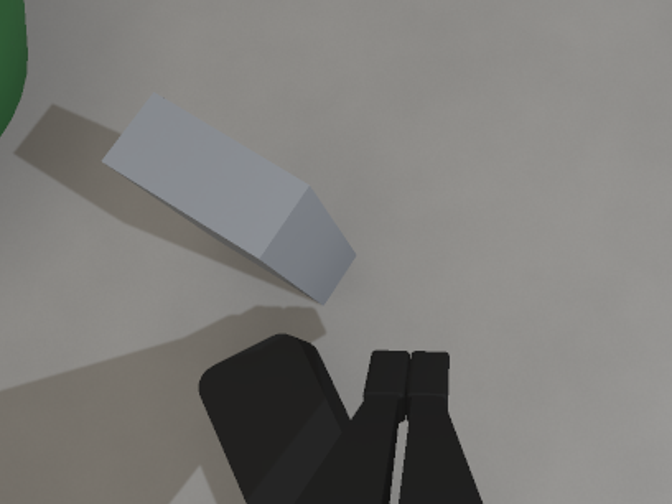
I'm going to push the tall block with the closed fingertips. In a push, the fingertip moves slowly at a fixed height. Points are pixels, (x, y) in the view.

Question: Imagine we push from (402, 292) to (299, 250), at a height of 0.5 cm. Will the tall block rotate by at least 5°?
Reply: No
